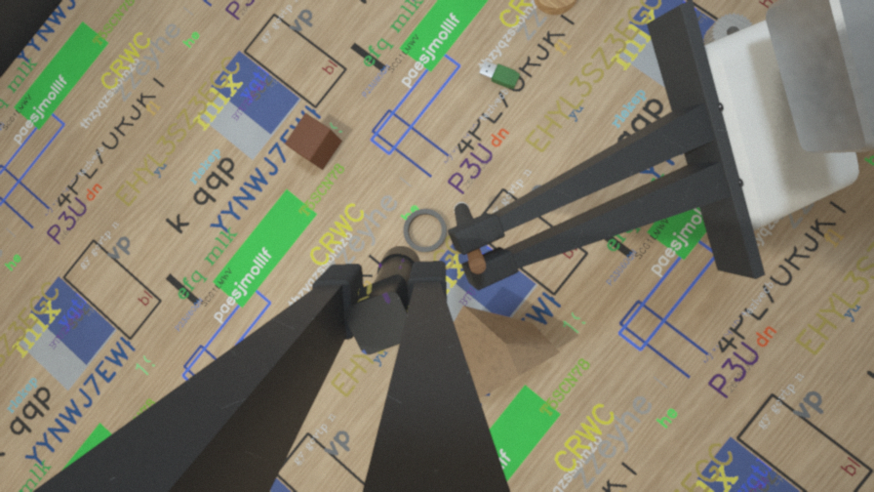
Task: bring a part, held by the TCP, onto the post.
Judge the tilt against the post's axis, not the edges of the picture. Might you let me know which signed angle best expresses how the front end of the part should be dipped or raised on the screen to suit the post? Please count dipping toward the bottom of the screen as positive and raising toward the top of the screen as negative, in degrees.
+2°
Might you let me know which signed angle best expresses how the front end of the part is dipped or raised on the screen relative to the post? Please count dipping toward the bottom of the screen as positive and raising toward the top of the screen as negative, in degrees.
-2°
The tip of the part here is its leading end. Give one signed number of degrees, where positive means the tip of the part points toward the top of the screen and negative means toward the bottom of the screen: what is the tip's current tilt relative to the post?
2
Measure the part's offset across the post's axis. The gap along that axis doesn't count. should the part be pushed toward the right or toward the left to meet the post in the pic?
toward the right
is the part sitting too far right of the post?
no
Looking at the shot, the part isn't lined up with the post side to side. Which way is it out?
Left
